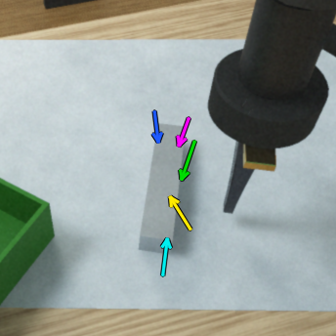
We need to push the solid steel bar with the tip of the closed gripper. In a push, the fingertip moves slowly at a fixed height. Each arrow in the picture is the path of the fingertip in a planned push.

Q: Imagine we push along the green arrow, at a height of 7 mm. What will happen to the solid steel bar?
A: It slides along with almost no turn.
